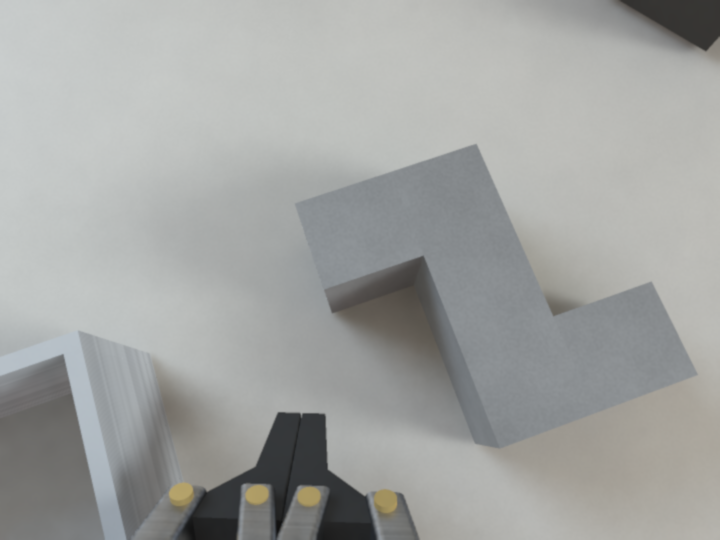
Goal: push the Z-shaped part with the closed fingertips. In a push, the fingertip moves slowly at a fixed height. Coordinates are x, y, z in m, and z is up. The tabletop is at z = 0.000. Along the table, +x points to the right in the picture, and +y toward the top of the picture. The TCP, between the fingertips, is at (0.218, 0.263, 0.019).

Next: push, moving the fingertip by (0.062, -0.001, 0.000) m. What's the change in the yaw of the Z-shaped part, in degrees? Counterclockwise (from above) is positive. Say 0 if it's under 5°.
23

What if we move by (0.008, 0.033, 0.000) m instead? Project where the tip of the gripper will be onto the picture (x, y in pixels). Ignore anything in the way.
(334, 295)

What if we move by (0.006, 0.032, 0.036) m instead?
(313, 262)
